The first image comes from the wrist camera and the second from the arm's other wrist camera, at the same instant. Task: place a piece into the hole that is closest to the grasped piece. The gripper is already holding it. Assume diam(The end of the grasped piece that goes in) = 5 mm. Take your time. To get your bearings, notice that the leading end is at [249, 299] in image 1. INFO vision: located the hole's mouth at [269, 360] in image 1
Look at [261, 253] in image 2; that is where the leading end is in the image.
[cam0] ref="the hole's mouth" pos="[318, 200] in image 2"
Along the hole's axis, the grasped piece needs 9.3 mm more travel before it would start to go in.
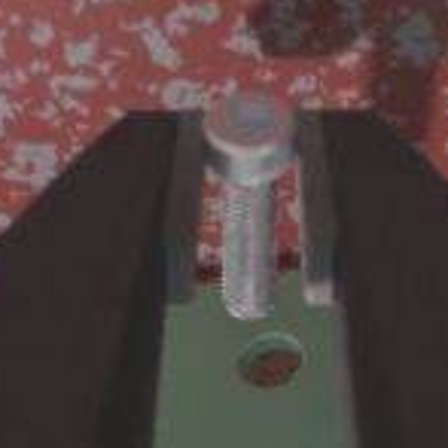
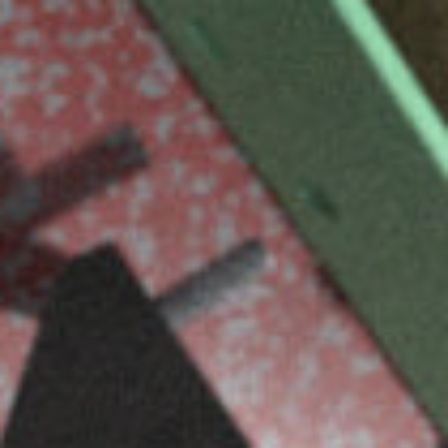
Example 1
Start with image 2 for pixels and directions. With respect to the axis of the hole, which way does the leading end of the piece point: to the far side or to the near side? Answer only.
far side
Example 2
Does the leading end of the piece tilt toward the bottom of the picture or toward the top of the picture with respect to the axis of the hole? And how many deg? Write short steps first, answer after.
Leading end at [261, 253]
10 mm back along its center line: [190, 297]
If it were straight, that would be at [198, 311]
The difference has a component of 15.6 px toward the top of the picture
At about 9.0 px/mm, that's 15.6 / 9.0 = 1.7 mm
Its tail end leans asin(1.7 / 10) = 10° that way, so its leading end points toward the bottom of the picture
So: down, 10°
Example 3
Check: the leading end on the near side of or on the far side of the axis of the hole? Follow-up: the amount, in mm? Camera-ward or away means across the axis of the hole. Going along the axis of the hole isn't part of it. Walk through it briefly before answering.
Image 2: leading end at [261, 253], hole at [318, 200]
Image 1: leading end at [249, 299], hole at [269, 360]
Let g be the gap along the axis, d the offset away from image 2's camera, and s the offset downward in image 2
s ≈ 0.0 mm
In image 2 it looks 8.9 mm out along the axis: 0.95 g + 0.3 d = 8.9
In image 1 it looks 5.9 mm out along the axis: 0.63 g + 0.75 d - 0.21 s = 5.9
Solving: g = 9.4 mm, d = 0.0 mm
So: 0.0 mm
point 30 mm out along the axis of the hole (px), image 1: [198, 140]
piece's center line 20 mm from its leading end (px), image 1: [249, 144]
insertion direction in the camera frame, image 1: [0.21, 0.70, 0.68]
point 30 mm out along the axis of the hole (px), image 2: [130, 375]
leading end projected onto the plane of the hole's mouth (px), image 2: [318, 200]
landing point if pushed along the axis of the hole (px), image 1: [269, 360]
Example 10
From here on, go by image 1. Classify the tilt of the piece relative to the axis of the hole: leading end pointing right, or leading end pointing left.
left
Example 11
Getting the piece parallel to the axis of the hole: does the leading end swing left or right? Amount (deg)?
right, 11°
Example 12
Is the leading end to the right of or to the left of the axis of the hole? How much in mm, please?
0.0 mm
